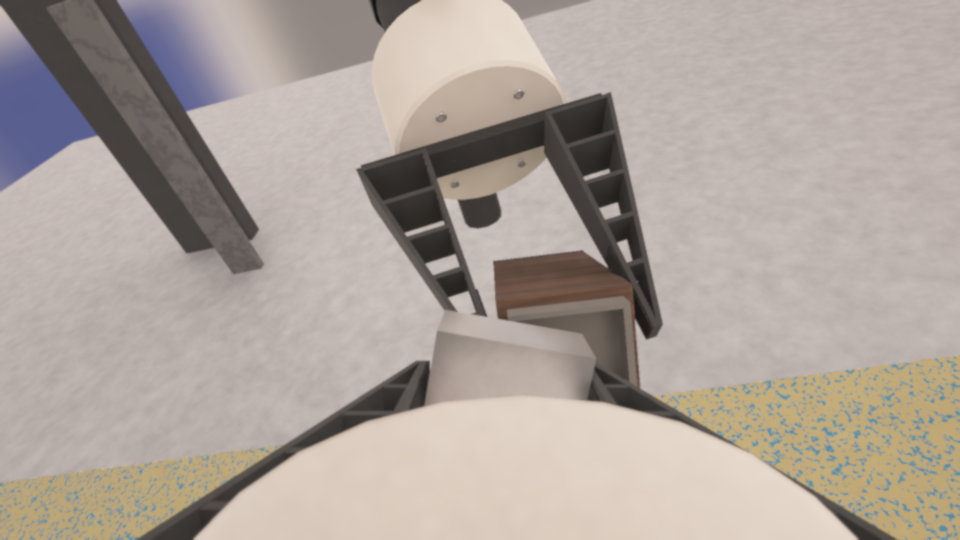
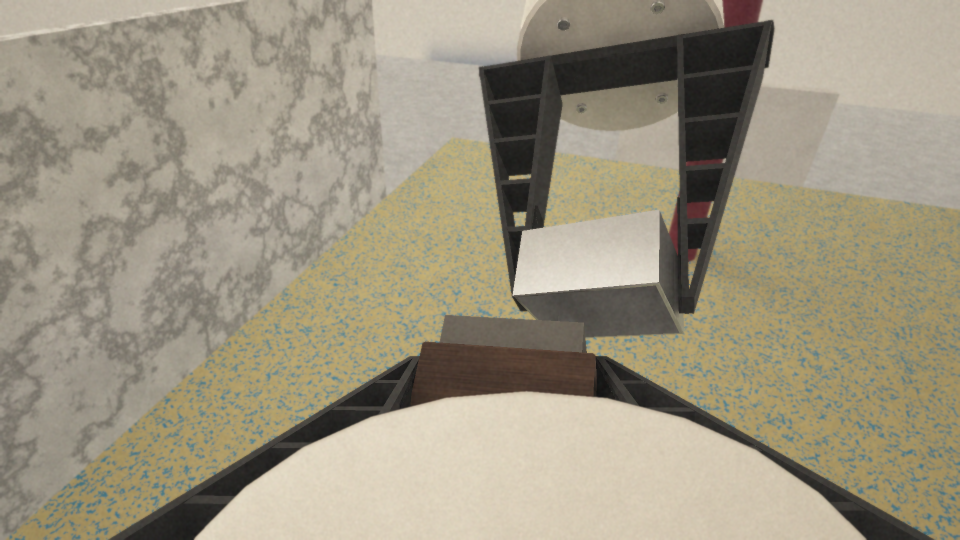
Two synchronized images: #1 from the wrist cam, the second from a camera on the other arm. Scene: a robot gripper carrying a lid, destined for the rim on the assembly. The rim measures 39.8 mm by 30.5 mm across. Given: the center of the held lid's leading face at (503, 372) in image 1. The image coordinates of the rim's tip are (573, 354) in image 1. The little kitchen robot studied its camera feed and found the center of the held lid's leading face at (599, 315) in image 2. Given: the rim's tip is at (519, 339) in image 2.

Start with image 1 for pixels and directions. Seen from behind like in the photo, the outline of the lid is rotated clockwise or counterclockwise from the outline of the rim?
clockwise

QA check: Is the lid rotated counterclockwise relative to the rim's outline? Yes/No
No
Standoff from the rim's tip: 9.4 mm
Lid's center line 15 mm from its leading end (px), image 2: (601, 272)

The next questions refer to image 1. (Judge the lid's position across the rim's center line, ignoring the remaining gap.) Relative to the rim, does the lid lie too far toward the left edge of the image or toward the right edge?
It lies too far toward the left edge.
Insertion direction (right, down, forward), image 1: [0.02, -0.15, 0.99]
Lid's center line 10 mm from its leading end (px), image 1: (504, 384)
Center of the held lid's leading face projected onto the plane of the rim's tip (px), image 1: (503, 362)
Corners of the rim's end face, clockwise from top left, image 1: (507, 316), (630, 302), (637, 391), (518, 404)
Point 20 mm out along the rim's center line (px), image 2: (527, 281)

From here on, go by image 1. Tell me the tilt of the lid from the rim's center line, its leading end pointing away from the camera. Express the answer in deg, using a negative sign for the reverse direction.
0

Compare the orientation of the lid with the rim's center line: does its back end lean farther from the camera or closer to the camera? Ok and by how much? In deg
0 deg
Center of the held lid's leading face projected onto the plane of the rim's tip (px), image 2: (597, 344)
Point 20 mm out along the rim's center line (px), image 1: (584, 375)
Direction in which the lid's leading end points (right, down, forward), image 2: [-0.16, 0.87, -0.47]

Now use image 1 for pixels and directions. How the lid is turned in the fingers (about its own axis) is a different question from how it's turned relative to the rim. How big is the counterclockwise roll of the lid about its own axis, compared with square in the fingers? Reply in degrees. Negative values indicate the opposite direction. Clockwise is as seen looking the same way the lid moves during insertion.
-10
